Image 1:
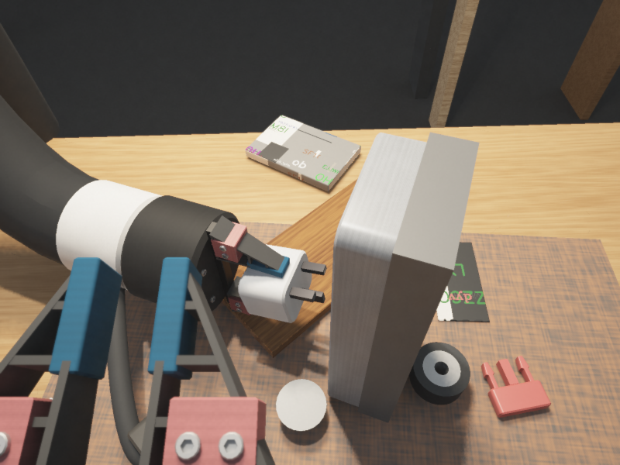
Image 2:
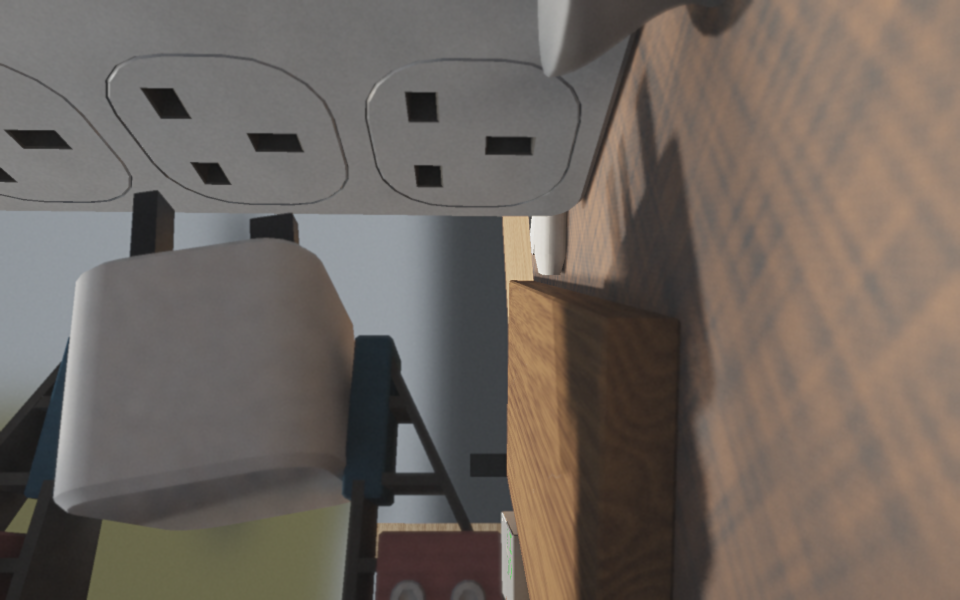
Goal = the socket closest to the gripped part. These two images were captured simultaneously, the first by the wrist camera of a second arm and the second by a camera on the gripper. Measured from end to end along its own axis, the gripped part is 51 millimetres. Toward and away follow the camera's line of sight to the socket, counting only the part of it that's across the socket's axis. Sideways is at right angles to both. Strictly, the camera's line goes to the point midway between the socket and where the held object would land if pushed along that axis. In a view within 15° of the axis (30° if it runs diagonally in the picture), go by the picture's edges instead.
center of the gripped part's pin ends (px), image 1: (322, 291)
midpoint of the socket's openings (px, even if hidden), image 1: (349, 298)
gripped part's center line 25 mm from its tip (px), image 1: (288, 284)
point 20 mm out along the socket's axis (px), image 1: (321, 289)
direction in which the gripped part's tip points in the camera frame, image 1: [0.93, 0.14, -0.35]
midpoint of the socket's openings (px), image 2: (238, 142)
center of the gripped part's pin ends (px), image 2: (234, 225)
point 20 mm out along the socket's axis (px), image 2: (222, 228)
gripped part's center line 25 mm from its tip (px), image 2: (235, 347)
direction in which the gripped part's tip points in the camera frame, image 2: [-0.17, -0.90, 0.41]
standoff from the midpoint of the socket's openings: 19 mm
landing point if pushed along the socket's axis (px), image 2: (249, 142)
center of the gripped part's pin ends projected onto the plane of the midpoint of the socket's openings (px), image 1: (349, 300)
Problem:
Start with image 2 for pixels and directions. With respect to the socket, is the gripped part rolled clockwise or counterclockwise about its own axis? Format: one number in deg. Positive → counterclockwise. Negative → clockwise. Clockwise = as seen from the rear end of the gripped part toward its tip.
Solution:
+1
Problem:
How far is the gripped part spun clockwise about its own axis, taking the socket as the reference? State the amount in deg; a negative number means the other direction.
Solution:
-1
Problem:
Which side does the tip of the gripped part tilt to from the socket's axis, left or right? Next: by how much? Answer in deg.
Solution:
9 degrees left
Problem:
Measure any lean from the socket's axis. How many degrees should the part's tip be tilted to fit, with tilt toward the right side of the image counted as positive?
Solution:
9°
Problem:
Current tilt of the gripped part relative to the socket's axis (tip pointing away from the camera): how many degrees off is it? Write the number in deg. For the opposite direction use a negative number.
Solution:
+5
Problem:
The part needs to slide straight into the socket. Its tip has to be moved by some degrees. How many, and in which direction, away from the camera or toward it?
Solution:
5 degrees, toward the camera.
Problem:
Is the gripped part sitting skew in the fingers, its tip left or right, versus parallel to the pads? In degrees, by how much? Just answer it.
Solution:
10 degrees left
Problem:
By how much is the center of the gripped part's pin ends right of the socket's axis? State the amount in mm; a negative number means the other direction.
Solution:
+2
